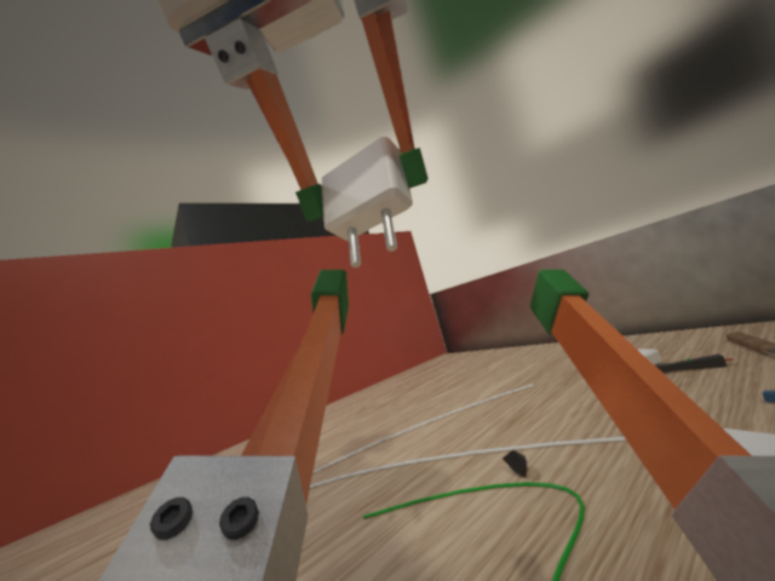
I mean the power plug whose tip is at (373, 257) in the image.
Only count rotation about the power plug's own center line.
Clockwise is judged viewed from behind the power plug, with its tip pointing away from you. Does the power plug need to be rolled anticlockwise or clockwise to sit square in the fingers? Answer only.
Anticlockwise

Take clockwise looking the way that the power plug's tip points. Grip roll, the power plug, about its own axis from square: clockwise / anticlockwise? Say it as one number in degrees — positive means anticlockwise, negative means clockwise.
-15

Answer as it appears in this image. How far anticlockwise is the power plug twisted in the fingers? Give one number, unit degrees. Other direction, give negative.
15

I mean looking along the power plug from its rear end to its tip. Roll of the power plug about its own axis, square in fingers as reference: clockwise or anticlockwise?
Clockwise
